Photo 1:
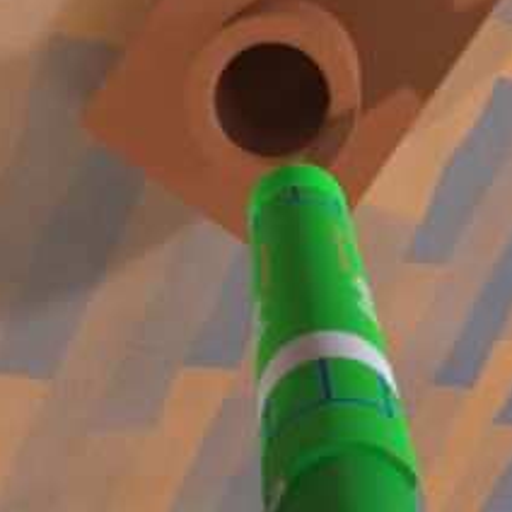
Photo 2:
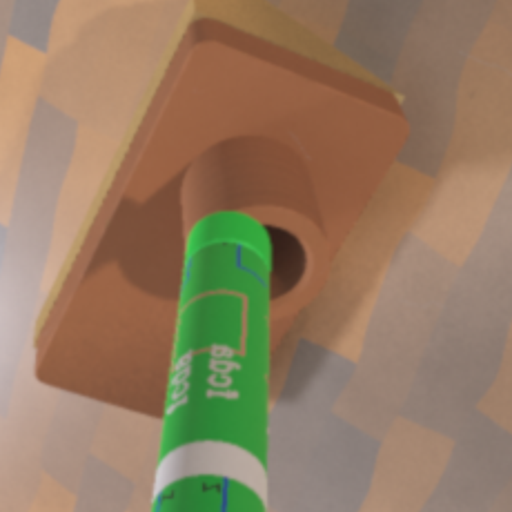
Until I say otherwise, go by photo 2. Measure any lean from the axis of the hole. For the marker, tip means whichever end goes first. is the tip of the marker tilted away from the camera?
yes

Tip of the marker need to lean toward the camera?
Yes

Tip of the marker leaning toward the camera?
No

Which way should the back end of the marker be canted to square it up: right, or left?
It should be canted right.

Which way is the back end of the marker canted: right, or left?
It's canted left.

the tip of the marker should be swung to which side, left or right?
left

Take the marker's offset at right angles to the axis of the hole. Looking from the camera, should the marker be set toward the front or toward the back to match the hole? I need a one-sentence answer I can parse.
It should be set toward the back.

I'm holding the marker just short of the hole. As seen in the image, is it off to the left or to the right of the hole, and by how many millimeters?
To the left, 4.5 mm

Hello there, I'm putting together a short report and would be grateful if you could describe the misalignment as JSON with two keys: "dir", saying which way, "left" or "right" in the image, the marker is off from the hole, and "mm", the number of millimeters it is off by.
{"dir": "left", "mm": 4.5}

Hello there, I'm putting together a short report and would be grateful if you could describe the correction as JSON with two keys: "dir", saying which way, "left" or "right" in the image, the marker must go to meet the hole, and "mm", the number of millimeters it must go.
{"dir": "right", "mm": 4.5}
